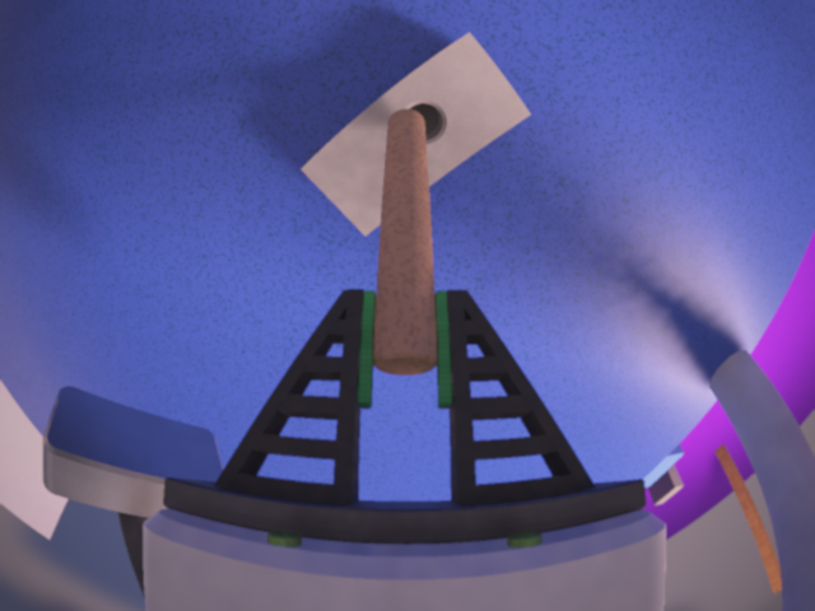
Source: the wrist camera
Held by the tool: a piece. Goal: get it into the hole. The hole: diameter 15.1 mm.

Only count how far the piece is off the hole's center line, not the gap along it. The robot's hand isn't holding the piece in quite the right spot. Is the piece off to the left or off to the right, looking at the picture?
It's off to the left.

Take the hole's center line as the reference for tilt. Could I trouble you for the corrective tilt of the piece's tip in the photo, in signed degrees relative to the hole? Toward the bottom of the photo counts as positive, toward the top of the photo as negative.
+27°
